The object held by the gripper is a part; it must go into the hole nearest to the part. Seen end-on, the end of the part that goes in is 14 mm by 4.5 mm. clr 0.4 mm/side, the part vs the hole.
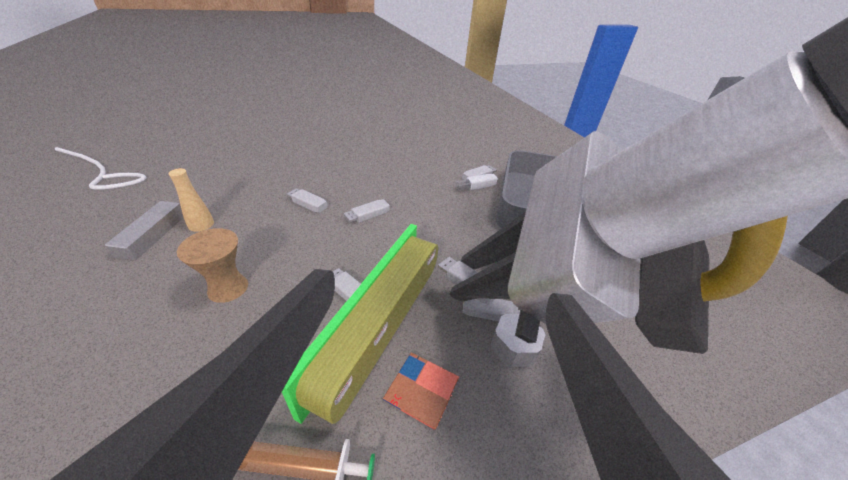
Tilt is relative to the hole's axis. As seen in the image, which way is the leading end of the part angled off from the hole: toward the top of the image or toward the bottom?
top
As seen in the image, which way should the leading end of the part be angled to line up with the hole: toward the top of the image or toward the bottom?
bottom
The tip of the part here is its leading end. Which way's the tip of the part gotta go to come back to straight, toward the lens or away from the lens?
Toward
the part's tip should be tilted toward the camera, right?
yes
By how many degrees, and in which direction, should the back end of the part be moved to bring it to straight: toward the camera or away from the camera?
9.3°, away from the camera
